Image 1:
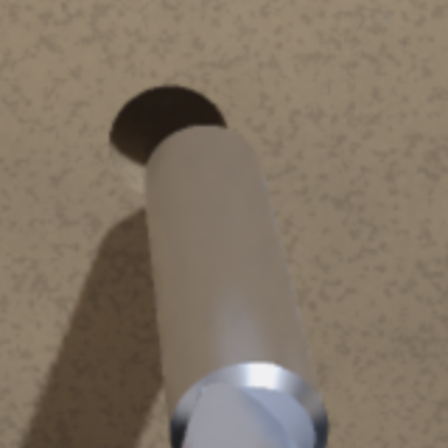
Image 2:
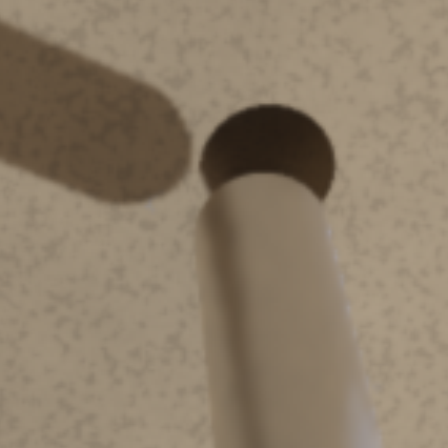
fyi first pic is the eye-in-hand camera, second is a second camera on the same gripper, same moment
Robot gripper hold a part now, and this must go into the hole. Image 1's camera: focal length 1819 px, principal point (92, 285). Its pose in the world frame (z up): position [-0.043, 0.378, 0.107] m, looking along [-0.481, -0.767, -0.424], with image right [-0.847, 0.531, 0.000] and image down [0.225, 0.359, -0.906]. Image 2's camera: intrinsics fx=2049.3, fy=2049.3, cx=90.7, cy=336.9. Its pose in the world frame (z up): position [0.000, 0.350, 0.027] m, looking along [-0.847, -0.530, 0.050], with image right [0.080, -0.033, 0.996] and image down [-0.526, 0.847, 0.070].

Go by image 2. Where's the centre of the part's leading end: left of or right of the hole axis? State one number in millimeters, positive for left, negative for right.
1.6
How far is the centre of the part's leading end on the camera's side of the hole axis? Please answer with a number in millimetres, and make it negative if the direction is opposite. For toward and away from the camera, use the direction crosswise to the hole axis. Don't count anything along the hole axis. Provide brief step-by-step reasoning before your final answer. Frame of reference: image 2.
Image 2: leading end at (260, 230), hole at (267, 168)
Image 1: leading end at (203, 177), hole at (169, 143)
Let g be the gap along the axis, d the offset away from image 2's camera, and s the offset to the right in image 2
s ≈ -1.6 mm
In image 2 it looks 4.5 mm out along the axis: 0.38 g + 0.93 d + 0.01 s = 4.5
In image 1 it looks 3.3 mm out along the axis: 0.35 g - 0.2 d - 0.91 s = 3.3
Solving: g = 6.5 mm, d = 2.2 mm
Answer: -2.2
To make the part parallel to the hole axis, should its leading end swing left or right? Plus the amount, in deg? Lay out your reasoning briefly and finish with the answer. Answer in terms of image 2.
Leading end at (260, 230)
30 mm back along its center line: (292, 417)
If it were straight, that would be at (301, 411)
The difference has a component of 10.2 px left
At about 15.49 px/mm, that's 10.2 / 15.49 = 0.7 mm
Its tail end leans asin(0.7 / 30) = 1° that way, so its leading end points right
Answer: Left, 1°
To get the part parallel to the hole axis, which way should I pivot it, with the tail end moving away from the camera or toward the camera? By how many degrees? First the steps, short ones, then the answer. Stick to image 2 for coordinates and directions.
Leading end at (260, 230)
30 mm back along its center line: (292, 417)
If it were straight, that would be at (301, 411)
The difference has a component of 3.2 px away from the camera
At about 13.53 px/mm, that's 3.2 / 13.53 = 0.2 mm
Its tail end leans asin(0.2 / 30) = 0° that way
Answer: 0°
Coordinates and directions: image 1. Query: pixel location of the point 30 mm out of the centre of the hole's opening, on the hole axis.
(184, 283)
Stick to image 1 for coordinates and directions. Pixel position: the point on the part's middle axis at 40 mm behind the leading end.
(244, 405)
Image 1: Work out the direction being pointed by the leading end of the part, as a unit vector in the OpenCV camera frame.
[-0.01, -0.44, 0.90]
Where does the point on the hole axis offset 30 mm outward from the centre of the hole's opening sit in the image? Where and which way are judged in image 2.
(308, 331)
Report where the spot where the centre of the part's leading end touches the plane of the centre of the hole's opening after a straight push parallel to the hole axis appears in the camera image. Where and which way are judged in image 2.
(253, 199)
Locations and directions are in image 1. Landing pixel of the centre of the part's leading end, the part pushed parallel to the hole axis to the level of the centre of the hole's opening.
(199, 151)
